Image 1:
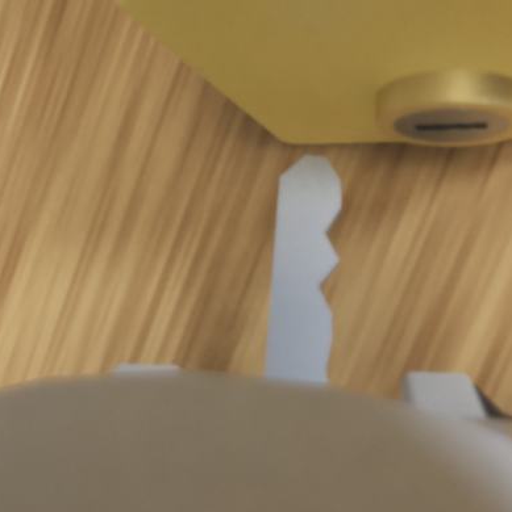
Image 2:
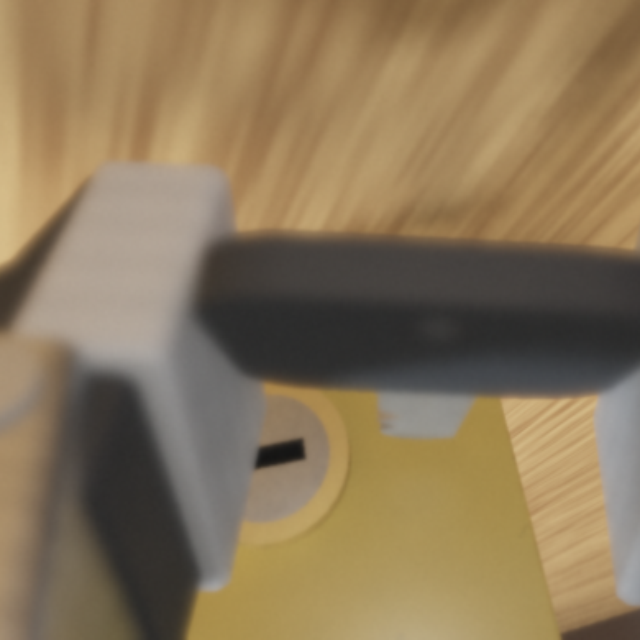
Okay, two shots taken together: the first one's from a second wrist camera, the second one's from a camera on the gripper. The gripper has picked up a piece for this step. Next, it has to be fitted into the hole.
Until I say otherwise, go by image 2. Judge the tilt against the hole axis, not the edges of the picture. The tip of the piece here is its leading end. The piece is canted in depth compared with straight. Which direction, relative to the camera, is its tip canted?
Away from the camera
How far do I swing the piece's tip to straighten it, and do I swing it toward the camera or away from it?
9°, toward the camera
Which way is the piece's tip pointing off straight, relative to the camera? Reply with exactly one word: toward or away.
away
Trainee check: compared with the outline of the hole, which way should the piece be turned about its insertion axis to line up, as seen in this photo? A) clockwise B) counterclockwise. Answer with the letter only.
B
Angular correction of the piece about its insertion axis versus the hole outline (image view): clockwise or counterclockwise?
counterclockwise
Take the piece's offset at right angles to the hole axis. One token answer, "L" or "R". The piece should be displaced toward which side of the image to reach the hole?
L
